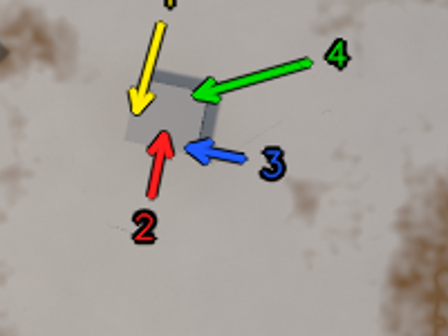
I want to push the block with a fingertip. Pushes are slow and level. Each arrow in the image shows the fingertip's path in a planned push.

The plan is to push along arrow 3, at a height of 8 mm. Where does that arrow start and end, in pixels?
From [242, 158] to [190, 148]

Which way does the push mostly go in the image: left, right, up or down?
left

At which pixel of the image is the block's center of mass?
[168, 116]

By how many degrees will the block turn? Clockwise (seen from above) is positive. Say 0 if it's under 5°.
24
